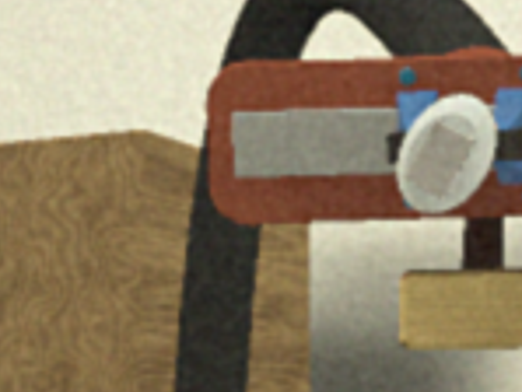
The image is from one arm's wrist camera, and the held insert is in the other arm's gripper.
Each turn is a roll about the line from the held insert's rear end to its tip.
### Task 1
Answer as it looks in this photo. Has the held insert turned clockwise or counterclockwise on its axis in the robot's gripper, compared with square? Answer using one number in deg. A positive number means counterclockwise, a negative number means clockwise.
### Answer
-30

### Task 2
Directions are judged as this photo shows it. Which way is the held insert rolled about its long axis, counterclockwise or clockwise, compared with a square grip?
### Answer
Clockwise

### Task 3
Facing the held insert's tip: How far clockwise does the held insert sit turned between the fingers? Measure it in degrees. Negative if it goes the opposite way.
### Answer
30

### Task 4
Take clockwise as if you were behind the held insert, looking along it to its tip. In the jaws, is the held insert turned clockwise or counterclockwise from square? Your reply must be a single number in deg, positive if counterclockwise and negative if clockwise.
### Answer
30
